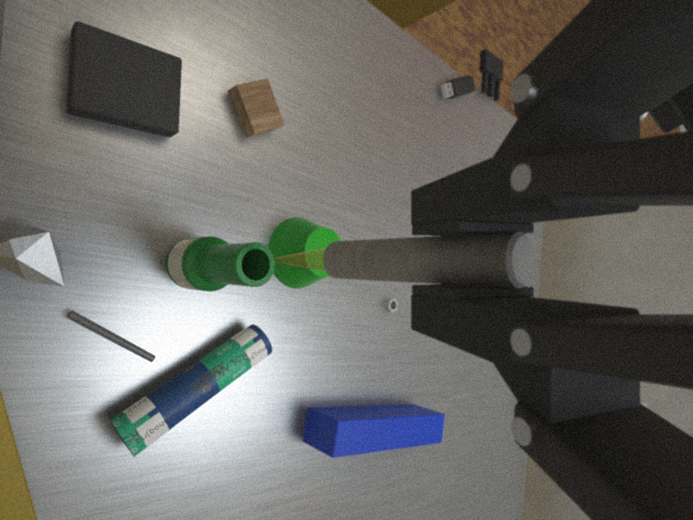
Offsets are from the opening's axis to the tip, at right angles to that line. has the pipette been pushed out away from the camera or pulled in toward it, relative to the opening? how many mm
pushed out away from the camera, 3.6 mm
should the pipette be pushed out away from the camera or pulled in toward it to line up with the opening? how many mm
pulled in toward the camera, 3.6 mm
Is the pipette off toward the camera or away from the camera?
away from the camera
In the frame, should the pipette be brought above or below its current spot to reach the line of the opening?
Below
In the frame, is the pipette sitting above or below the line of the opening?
Above
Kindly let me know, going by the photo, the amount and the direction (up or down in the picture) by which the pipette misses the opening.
Up, 2.1 mm
